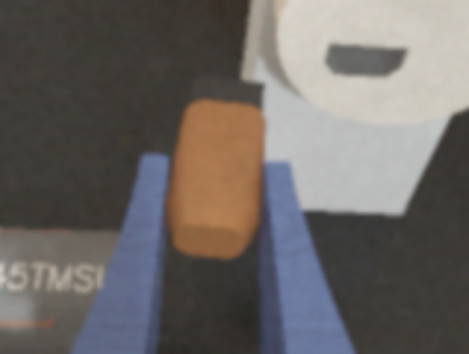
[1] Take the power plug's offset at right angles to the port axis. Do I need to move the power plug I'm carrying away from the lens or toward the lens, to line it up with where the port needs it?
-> I need to move it toward the lens.

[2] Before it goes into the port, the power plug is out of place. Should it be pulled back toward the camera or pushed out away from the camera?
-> Pulled back

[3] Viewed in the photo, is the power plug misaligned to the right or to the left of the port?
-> Left

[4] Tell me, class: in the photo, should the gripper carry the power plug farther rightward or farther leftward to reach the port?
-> It should carry it farther rightward.

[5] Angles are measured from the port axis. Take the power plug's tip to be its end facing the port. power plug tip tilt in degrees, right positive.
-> 3

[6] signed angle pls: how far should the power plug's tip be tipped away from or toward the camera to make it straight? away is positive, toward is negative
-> -11°
